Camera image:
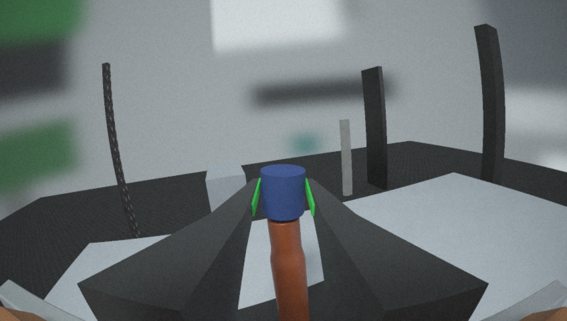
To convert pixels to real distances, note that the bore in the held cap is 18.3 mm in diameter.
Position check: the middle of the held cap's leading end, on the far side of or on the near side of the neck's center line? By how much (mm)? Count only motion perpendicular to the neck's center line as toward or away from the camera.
0.9 mm to the far side
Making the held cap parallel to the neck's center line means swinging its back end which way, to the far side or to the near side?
Far side
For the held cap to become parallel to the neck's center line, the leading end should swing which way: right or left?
Right
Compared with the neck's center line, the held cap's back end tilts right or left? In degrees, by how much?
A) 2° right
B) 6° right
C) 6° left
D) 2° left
B
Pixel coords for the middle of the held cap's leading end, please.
(282, 211)
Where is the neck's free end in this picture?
(283, 217)
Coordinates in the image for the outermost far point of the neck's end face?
(282, 210)
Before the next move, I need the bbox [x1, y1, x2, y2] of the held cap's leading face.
[261, 202, 304, 221]
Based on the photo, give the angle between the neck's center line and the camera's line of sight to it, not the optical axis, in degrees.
66
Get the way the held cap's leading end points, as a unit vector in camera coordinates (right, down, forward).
[0.00, 0.97, 0.26]
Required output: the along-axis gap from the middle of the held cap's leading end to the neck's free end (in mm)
3.0
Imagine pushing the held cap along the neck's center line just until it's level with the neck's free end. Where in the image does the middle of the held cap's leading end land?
(283, 216)
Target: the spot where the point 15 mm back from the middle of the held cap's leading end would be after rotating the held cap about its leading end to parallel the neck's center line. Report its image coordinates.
(280, 184)
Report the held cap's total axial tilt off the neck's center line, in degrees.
6
